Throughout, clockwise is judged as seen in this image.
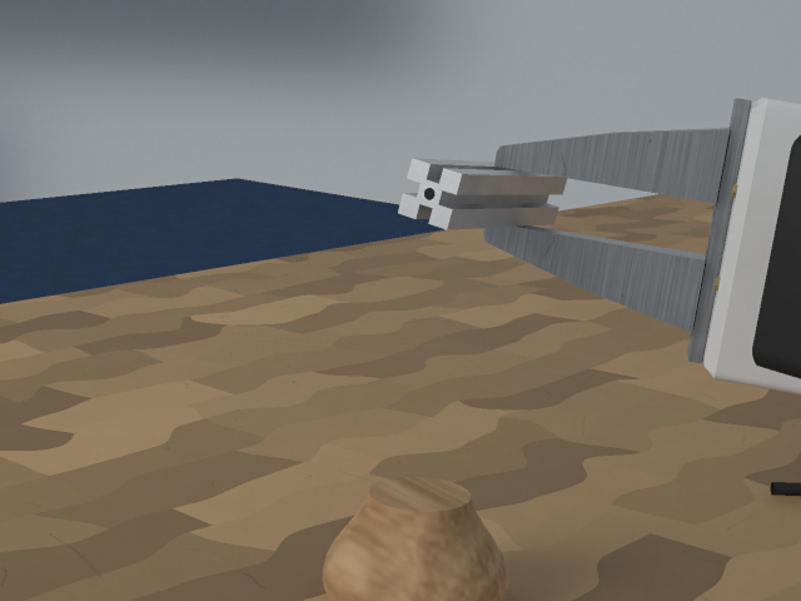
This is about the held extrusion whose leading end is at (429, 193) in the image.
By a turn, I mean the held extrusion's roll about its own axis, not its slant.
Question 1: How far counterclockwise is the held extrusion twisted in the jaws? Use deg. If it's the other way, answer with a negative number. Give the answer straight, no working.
-6.3
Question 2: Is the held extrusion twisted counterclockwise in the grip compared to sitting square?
No
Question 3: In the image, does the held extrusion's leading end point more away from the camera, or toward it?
Toward
